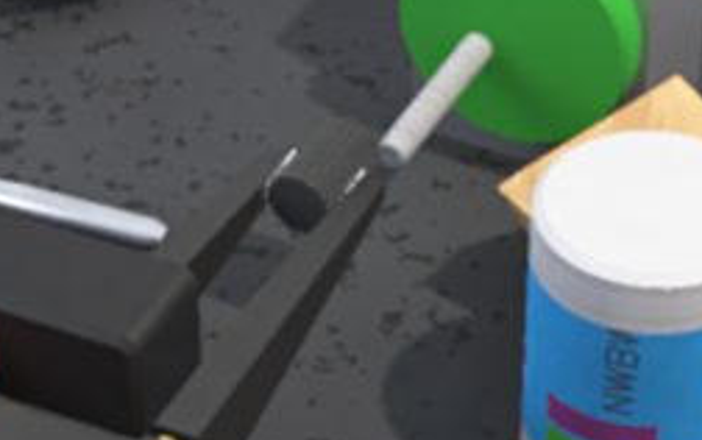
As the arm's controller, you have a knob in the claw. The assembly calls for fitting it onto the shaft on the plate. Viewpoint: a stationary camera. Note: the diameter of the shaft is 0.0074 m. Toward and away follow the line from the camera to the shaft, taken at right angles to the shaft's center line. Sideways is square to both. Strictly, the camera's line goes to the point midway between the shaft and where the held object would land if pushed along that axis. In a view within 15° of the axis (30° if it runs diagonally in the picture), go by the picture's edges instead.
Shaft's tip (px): (390, 156)
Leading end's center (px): (350, 144)
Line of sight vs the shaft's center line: 45.5°
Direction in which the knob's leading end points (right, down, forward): [0.48, -0.63, 0.62]
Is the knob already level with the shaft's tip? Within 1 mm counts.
Yes
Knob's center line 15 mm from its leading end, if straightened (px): (319, 182)
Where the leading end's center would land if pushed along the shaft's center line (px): (351, 143)
